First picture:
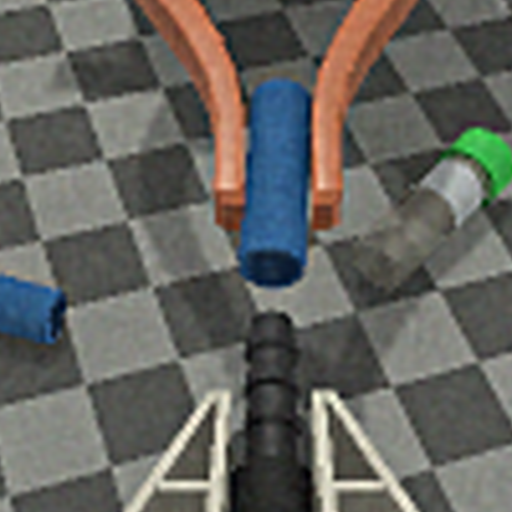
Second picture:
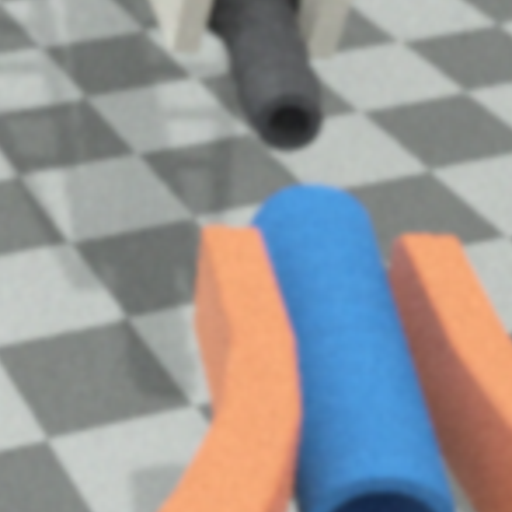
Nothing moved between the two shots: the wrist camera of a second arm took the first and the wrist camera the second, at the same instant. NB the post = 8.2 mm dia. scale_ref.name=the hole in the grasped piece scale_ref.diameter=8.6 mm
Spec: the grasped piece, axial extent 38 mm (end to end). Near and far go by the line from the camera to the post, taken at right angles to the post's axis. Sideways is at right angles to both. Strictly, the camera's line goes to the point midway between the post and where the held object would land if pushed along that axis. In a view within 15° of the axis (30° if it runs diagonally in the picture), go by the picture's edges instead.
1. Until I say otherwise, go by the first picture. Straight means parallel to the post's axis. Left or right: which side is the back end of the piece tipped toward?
Right

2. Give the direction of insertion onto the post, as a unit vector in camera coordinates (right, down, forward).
[0.00, 0.75, -0.66]

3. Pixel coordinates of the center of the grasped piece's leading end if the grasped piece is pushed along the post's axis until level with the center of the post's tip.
(271, 337)

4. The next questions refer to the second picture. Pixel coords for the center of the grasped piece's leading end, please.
(309, 235)

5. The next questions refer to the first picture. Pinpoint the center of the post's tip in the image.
(271, 323)

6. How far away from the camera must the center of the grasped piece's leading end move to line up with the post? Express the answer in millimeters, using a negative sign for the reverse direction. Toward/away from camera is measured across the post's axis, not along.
-3.5

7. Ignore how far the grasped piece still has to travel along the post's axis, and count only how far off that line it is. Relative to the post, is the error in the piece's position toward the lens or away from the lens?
Away from the lens

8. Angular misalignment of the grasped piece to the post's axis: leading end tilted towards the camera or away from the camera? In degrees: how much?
1.1 degrees away

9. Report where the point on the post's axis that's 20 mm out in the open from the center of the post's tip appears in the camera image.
(271, 223)

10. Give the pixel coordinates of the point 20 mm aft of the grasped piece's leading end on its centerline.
(276, 176)

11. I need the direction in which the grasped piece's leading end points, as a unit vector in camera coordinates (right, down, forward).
[-0.05, 0.76, -0.65]

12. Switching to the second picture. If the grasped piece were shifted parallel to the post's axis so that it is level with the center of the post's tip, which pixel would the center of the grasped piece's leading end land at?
(284, 155)

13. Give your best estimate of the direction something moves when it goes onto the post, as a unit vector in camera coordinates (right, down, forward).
[0.04, -0.43, 0.90]

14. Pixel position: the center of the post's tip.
(289, 123)

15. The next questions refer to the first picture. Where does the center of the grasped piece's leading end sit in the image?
(271, 269)

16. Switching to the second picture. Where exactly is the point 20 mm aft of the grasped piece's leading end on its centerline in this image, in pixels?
(342, 375)

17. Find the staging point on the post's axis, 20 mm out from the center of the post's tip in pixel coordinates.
(327, 244)

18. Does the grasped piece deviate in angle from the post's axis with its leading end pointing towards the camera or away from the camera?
Away

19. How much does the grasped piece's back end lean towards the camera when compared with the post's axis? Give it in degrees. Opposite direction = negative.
2.0
